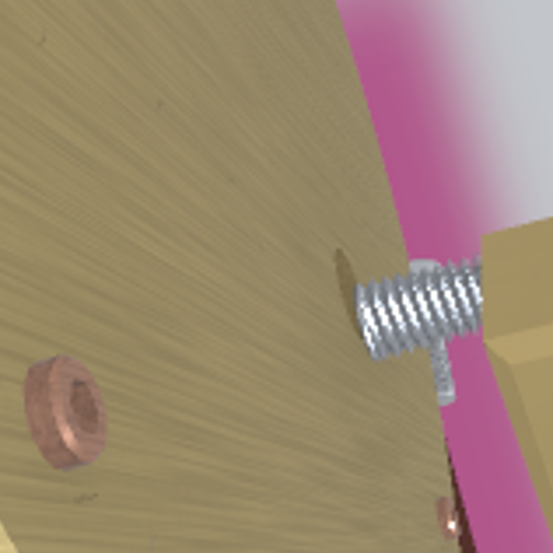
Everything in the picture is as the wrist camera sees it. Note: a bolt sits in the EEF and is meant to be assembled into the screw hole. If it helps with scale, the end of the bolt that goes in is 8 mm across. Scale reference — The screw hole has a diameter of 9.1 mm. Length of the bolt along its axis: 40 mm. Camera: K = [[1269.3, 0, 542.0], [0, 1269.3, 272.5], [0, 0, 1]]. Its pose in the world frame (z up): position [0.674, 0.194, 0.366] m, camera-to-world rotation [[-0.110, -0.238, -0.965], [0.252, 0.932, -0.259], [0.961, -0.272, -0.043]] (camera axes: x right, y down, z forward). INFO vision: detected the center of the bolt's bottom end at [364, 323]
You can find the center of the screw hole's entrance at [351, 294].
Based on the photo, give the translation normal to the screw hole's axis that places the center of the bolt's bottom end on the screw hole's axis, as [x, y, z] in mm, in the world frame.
[0.5, -3.0, 0.0]
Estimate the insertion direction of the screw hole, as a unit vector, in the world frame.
[0.00, 0.00, -1.00]
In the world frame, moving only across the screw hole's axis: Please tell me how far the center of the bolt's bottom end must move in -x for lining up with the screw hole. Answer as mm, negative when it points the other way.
-0.5
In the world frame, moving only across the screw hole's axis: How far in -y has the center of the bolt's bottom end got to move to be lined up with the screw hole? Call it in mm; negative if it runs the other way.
3.0
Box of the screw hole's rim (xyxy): [334, 248, 366, 339]
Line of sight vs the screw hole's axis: 79°
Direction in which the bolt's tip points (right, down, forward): [-0.97, 0.26, 0.00]
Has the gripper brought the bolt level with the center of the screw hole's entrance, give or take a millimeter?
Yes
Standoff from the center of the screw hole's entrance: 0.5 mm
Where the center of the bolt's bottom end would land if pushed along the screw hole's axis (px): [359, 325]
